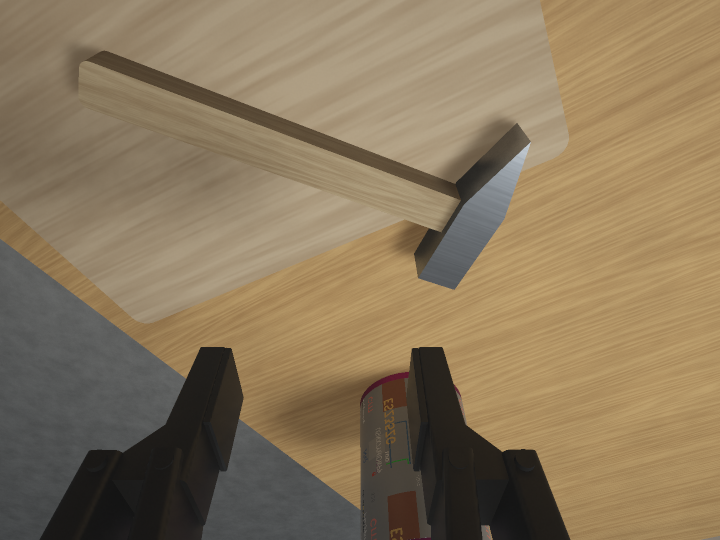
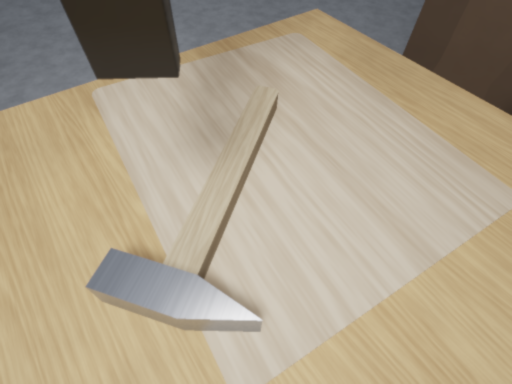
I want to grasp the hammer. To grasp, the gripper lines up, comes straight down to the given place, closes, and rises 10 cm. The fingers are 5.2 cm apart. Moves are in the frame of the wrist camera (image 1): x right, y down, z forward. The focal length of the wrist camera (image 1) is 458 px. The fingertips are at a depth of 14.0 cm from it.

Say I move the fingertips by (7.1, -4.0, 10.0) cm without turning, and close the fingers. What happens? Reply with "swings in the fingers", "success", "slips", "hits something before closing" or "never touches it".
hits something before closing

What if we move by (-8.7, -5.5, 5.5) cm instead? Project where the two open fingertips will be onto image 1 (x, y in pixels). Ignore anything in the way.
(69, 214) and (191, 215)

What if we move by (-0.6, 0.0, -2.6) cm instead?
(186, 395) and (395, 395)

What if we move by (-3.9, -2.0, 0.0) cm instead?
(111, 306) and (281, 306)

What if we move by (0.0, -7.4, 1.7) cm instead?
(251, 145) and (403, 146)
